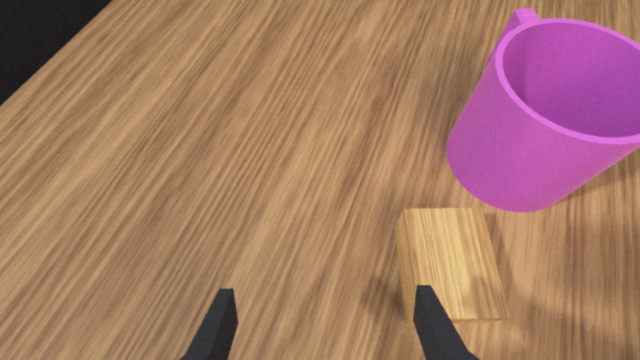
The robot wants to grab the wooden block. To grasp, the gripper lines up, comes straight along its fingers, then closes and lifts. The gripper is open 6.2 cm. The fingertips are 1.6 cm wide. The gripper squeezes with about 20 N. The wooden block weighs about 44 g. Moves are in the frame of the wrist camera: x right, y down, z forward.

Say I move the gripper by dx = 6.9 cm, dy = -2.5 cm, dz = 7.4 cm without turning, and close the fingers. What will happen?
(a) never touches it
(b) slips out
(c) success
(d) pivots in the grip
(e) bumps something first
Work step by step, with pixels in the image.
Open fingertips: [390, 213] and [499, 211]
Their height above the table: 2.6 cm
Way in: clear.
The fingers overlap it by 1.4 cm from their tips.
Width at the pads: 4.3 cm
Once gripped, the pads press on it head-on.
Weight: about 44 g
Center of mass: [444, 265]
The pads can hold that.
Answer: c
